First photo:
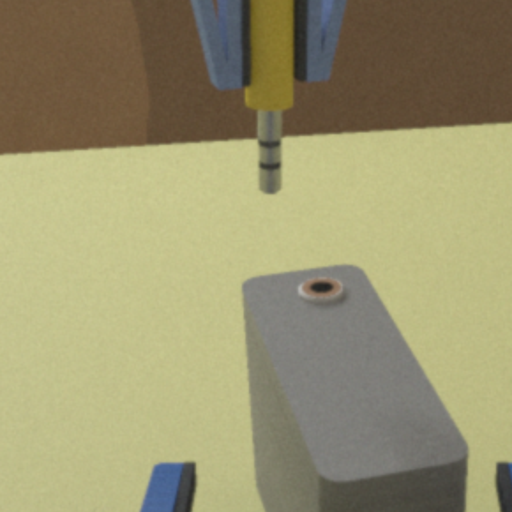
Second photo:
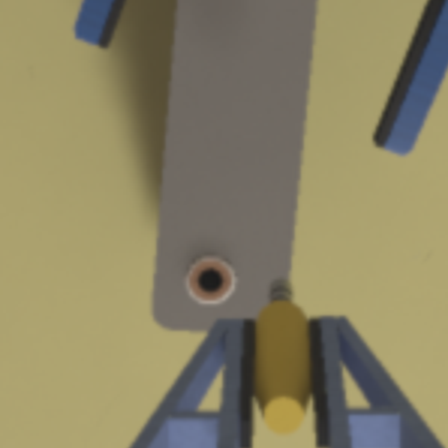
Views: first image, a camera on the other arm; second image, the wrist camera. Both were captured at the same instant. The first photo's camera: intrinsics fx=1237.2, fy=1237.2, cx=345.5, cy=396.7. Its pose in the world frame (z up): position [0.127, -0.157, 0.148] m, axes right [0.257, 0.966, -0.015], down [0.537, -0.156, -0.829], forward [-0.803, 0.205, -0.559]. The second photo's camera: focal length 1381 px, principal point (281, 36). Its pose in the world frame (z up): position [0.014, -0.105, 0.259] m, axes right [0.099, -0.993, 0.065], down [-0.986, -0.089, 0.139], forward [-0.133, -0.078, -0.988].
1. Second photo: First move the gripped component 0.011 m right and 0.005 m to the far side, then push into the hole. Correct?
No. That move goes the wrong way. Swing the gripped component's tail end 3 degrees right, pivoting on its tip. Move the gripped component 0.011 m left and 0.005 m to the far side. Then guide it straight in.

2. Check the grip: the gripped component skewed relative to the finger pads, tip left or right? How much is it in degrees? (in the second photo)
0 degrees

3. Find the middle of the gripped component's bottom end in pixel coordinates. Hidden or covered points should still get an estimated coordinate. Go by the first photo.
(270, 191)

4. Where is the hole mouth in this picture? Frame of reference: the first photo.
(321, 287)

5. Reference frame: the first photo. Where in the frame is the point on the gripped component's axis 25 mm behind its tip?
(269, 29)

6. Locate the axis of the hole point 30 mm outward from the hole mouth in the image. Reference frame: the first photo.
(316, 120)

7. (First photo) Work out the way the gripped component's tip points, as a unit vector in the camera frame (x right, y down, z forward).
[-0.03, 0.86, 0.52]

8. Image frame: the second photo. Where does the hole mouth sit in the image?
(210, 280)

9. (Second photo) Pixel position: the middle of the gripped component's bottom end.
(281, 288)

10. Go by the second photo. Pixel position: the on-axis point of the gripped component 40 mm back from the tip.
(283, 409)

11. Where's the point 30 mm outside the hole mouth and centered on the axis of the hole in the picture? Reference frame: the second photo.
(213, 348)

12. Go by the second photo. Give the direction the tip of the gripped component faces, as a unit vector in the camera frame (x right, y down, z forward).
[-0.01, -0.17, 0.98]

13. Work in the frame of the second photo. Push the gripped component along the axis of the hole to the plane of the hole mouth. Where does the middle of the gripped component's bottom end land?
(272, 244)

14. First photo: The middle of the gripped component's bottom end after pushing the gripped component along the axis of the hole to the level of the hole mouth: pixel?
(276, 314)
